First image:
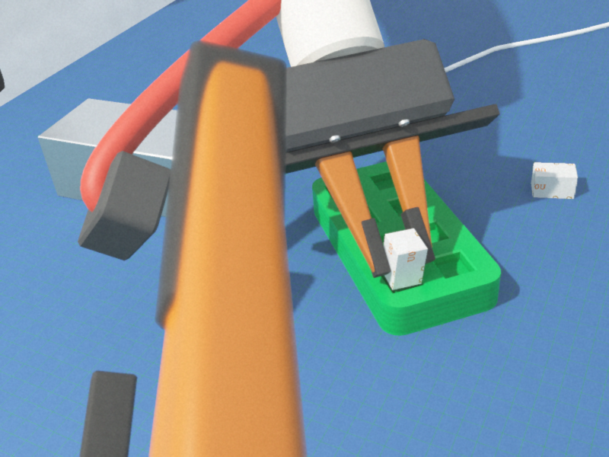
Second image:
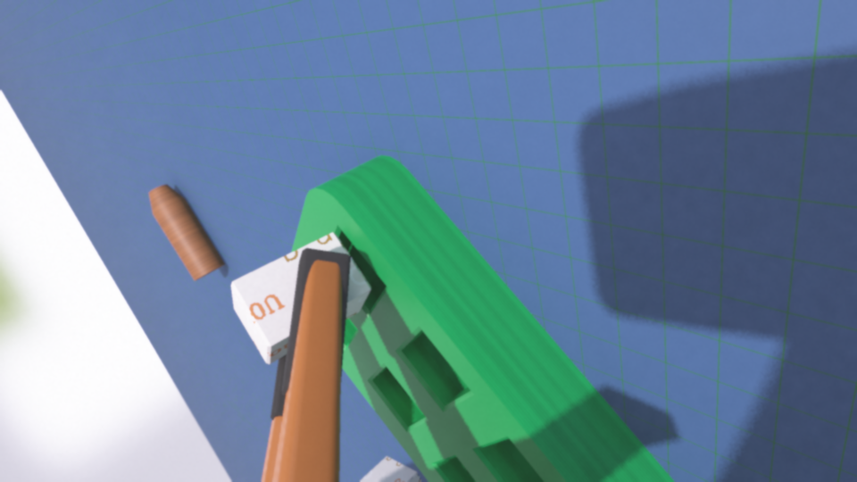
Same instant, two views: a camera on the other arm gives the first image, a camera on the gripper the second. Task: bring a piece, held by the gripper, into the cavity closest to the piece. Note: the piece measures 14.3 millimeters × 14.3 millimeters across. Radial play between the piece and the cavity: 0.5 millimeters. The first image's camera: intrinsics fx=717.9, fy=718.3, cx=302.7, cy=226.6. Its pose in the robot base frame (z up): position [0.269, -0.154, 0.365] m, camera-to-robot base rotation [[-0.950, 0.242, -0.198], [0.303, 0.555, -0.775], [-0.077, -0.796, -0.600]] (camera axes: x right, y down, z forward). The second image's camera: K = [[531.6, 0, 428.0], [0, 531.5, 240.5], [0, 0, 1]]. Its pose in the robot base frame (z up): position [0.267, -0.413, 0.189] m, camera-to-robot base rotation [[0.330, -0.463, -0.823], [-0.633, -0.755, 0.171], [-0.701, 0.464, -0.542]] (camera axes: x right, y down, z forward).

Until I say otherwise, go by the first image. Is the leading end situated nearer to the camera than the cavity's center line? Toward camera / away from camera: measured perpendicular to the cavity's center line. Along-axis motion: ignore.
yes
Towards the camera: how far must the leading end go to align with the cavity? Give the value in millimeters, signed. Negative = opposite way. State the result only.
-0.8
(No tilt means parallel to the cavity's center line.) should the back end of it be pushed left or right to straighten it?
left
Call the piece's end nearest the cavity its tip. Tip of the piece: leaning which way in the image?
Left
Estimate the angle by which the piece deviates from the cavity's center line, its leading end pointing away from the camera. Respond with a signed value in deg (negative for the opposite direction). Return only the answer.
3
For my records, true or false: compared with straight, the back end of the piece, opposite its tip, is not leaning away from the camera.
True
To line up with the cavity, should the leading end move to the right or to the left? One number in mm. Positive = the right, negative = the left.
0.5
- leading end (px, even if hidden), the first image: (400, 276)
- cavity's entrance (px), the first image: (401, 277)
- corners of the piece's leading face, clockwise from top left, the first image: (382, 270), (407, 264), (419, 283), (393, 289)
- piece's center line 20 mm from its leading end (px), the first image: (405, 245)
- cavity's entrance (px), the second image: (353, 273)
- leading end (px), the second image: (348, 272)
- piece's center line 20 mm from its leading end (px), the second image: (262, 319)
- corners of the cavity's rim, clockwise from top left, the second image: (339, 229), (384, 286), (367, 313), (326, 261)
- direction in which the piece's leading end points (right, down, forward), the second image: [0.78, -0.43, 0.46]
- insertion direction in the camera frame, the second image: [0.70, -0.46, 0.54]
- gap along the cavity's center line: 1.3 mm
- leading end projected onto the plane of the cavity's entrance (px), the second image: (353, 269)
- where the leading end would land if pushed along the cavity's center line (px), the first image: (400, 278)
